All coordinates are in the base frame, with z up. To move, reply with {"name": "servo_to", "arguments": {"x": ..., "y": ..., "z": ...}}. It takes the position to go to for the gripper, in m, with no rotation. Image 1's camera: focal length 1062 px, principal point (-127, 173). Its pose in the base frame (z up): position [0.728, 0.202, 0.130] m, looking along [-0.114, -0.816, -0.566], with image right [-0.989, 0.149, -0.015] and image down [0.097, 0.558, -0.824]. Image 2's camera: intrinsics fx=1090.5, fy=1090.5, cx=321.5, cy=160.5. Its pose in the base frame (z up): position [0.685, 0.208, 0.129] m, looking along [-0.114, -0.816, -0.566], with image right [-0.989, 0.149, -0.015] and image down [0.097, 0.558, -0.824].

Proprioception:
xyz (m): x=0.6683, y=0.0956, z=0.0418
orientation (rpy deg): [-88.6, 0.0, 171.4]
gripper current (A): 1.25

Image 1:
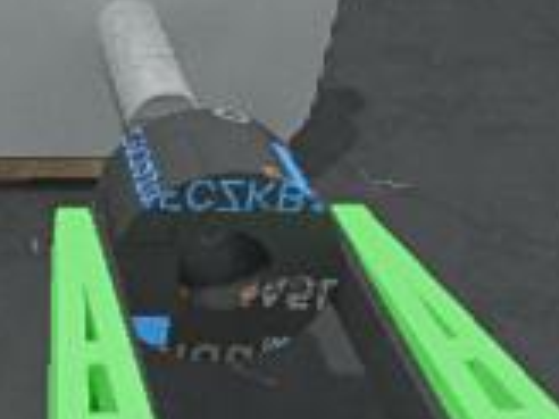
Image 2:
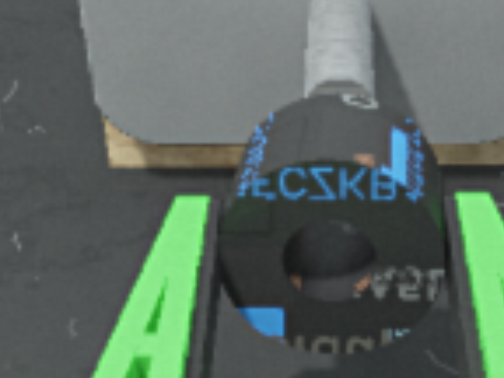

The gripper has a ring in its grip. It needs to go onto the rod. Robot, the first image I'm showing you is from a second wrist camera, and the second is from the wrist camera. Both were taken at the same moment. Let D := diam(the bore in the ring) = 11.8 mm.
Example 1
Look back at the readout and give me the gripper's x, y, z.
x=0.6683, y=0.0956, z=0.0418

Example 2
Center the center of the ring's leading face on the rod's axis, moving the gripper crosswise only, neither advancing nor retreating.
{"name": "servo_to", "arguments": {"x": 0.6683, "y": 0.0956, "z": 0.0417}}

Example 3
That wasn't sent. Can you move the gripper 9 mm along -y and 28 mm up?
{"name": "servo_to", "arguments": {"x": 0.6683, "y": 0.0866, "z": 0.0698}}
